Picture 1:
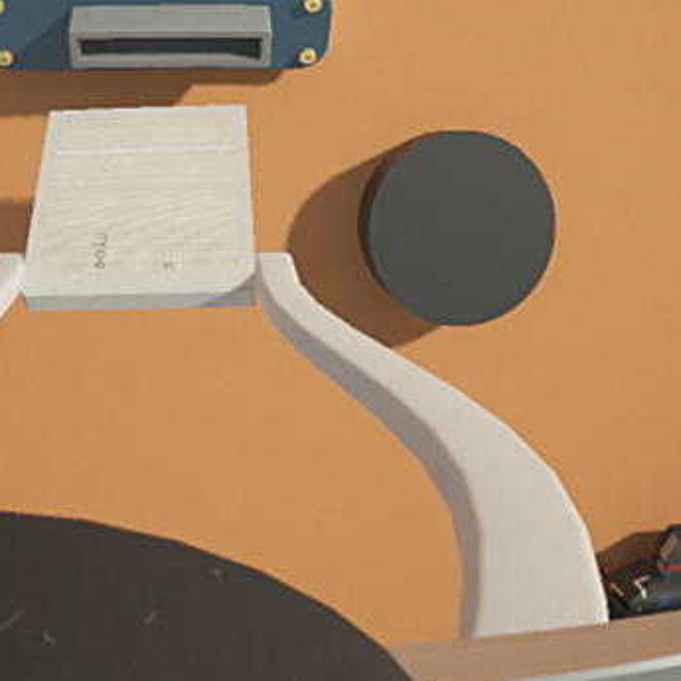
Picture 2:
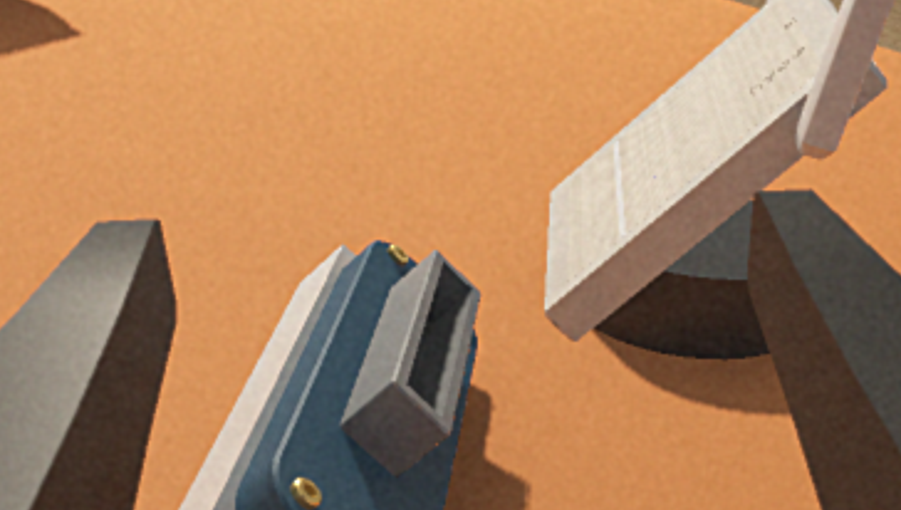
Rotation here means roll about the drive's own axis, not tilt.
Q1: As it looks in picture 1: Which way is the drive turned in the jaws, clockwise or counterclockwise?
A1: Counterclockwise
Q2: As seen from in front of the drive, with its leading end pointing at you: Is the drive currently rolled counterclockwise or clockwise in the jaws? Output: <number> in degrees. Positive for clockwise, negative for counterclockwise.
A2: 2.0
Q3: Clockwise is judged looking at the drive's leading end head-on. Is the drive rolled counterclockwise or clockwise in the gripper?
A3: Clockwise
